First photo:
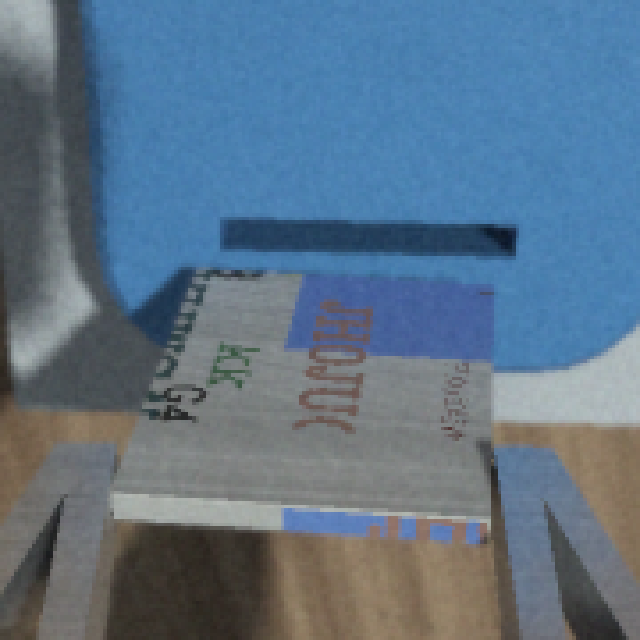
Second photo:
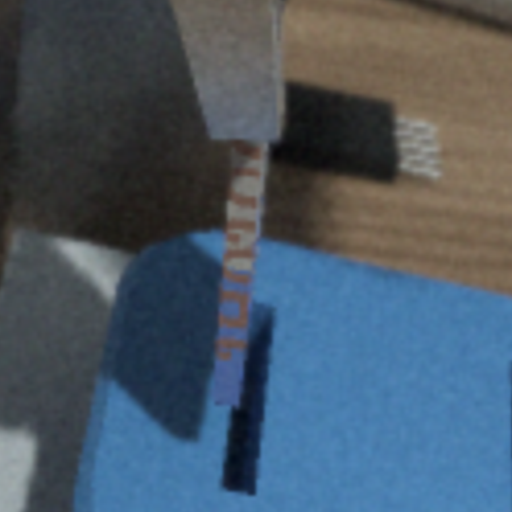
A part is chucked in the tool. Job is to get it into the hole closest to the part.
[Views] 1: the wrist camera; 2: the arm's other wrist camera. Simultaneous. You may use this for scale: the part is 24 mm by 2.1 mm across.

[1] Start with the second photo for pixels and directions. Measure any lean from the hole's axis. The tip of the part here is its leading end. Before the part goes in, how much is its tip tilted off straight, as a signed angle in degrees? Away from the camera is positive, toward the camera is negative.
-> -4°
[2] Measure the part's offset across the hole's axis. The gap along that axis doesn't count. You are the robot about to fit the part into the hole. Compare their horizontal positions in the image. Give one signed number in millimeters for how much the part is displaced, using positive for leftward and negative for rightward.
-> +2 mm
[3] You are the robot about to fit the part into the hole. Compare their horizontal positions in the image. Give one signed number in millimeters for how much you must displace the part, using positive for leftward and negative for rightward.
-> -2 mm
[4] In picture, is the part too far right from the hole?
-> No
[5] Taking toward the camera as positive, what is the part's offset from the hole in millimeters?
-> -2 mm
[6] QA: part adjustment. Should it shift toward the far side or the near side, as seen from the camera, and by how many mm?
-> Near side, 2 mm
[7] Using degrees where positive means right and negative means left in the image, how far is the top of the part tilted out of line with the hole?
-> -6°
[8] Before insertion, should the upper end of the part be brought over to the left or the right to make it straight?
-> right
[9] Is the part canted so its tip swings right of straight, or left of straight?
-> Right
